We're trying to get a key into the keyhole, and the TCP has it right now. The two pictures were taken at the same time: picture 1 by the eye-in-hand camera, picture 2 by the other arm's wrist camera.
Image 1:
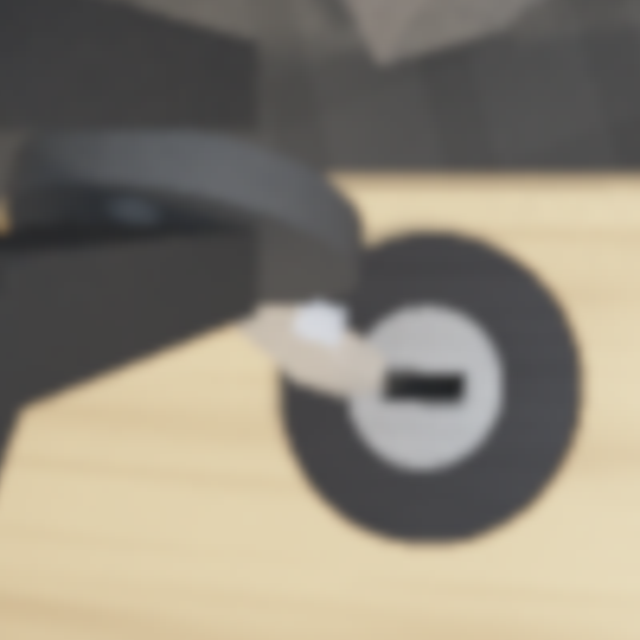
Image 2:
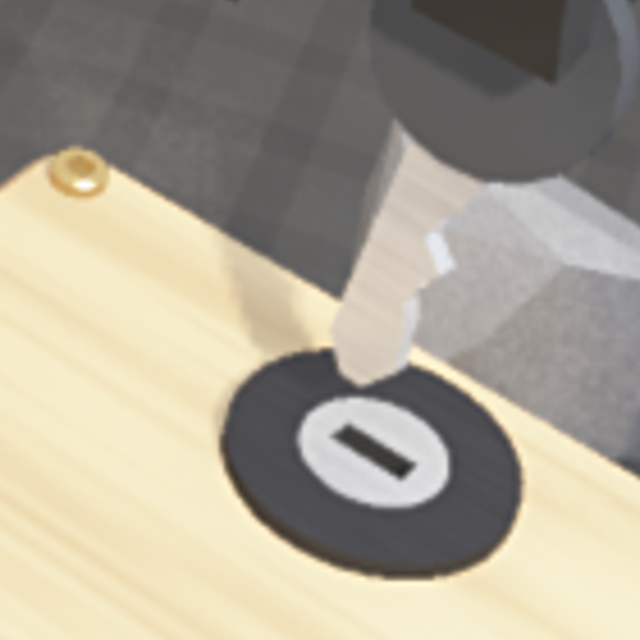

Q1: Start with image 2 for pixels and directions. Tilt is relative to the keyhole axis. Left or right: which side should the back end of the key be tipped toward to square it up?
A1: Left

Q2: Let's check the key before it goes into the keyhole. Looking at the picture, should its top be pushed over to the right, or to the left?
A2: Left

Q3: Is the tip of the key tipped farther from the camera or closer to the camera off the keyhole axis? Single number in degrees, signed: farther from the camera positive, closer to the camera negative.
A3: -9

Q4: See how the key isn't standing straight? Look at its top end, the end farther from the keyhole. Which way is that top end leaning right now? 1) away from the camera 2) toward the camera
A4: 1

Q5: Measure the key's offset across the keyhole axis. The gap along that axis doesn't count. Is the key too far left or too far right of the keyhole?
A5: left

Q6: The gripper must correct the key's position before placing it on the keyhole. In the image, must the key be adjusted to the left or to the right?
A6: To the right

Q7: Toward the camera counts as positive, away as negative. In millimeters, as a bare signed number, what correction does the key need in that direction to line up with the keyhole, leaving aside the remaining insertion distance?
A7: 1.1

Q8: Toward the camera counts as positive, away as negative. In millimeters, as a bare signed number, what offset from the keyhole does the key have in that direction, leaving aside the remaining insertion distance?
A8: -1.1

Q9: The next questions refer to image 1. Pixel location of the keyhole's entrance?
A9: [423, 387]

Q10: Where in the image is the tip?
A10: [354, 378]

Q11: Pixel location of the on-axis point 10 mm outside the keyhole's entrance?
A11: [378, 375]

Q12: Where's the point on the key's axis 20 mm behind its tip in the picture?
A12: [263, 296]

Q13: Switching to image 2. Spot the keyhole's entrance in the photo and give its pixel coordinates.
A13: [374, 451]

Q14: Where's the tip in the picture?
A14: [358, 374]

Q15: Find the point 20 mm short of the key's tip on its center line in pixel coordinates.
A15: [441, 184]

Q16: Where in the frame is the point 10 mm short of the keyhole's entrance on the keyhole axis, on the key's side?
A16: [398, 366]

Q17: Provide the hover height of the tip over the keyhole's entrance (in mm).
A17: 6.8

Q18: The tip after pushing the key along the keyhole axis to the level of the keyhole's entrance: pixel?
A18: [341, 432]

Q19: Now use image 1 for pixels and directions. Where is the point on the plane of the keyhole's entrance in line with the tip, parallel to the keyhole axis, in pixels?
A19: [386, 386]
